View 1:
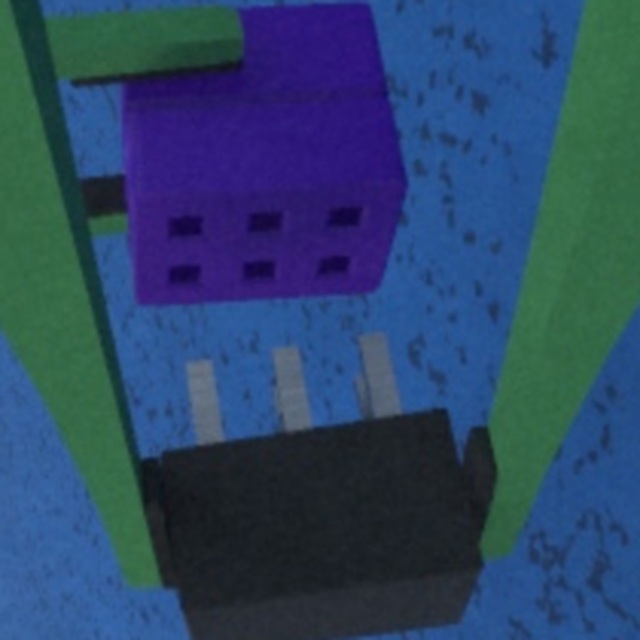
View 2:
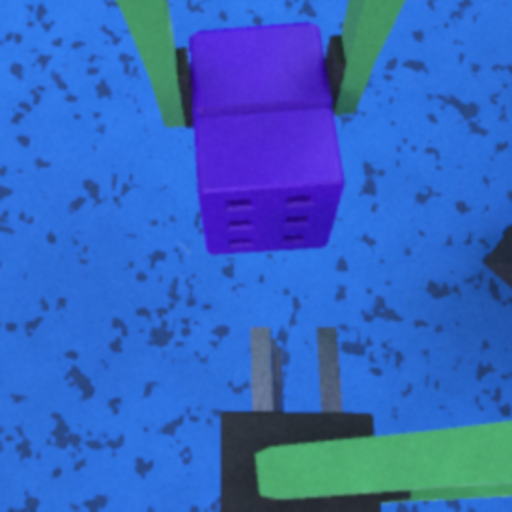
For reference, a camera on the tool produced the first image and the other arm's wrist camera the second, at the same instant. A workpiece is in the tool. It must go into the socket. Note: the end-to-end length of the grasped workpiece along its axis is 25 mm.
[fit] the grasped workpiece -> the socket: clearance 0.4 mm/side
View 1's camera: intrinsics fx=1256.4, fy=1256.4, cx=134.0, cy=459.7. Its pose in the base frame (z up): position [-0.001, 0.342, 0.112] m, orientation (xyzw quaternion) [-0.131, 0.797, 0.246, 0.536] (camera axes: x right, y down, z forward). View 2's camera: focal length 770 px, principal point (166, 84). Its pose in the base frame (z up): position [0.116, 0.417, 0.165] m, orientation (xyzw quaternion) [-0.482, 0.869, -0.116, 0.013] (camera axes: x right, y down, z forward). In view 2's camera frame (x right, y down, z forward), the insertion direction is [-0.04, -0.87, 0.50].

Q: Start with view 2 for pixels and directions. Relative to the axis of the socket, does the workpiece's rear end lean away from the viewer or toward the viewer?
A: Away
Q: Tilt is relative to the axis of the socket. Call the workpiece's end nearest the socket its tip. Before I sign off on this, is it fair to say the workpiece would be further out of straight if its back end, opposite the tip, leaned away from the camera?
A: Yes
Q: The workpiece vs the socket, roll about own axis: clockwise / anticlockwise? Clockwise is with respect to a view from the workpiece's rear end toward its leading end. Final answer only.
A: Anticlockwise
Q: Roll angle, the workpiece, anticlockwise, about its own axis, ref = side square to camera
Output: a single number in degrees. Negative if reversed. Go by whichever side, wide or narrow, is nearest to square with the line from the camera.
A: 2.9
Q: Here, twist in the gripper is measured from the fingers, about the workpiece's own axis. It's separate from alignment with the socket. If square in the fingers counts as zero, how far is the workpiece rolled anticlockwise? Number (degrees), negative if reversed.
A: 0.7
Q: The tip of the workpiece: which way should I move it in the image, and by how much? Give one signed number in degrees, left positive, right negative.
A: 4.0°
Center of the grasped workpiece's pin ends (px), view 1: (285, 372)
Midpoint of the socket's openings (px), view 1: (264, 249)
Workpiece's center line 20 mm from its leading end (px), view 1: (320, 569)
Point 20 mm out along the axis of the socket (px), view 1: (287, 417)
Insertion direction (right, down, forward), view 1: [-0.06, -0.88, 0.46]
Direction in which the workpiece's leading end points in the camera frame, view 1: [-0.11, -0.91, 0.40]
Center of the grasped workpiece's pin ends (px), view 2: (297, 339)
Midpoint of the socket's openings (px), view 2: (269, 223)
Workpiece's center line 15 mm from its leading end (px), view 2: (303, 465)
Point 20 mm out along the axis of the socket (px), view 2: (284, 370)
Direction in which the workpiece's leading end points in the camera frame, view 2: [0.03, -0.89, 0.45]
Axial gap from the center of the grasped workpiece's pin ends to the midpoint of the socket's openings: 16.2 mm
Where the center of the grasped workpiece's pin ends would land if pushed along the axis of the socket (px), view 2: (283, 222)
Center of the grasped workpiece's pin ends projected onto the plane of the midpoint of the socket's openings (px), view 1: (266, 236)
